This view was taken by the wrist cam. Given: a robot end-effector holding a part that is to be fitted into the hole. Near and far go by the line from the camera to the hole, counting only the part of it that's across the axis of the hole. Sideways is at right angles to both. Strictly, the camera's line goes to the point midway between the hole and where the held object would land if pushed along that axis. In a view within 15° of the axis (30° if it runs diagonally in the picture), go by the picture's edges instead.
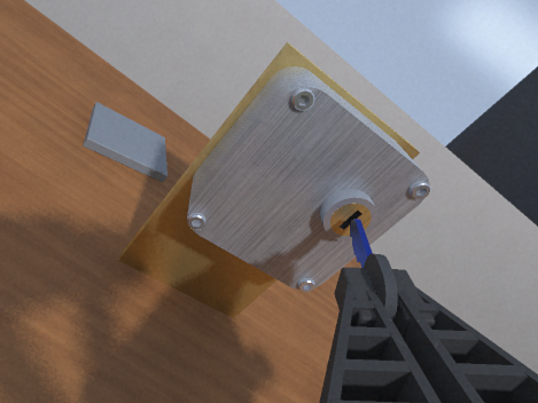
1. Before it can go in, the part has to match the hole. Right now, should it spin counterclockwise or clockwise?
clockwise

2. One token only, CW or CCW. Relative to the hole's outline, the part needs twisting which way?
CW

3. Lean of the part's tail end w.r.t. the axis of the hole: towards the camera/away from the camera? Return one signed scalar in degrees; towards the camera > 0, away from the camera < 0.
3

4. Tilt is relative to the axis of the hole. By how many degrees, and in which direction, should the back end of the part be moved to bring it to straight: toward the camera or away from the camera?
3°, away from the camera

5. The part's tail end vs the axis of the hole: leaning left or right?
left

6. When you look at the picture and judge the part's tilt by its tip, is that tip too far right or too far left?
The tip is too far right.
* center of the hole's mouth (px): (350, 220)
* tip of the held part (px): (353, 223)
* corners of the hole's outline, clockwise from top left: (338, 226), (357, 209), (362, 213), (343, 229)
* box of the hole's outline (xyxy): [338, 209, 362, 229]
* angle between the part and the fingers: 6°
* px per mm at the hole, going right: 2.9
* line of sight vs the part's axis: 38°
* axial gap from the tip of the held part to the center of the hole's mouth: 2 mm
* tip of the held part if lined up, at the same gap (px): (352, 223)
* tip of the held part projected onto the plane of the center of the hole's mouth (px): (351, 220)
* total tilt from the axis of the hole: 6°
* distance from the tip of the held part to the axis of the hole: 0 mm
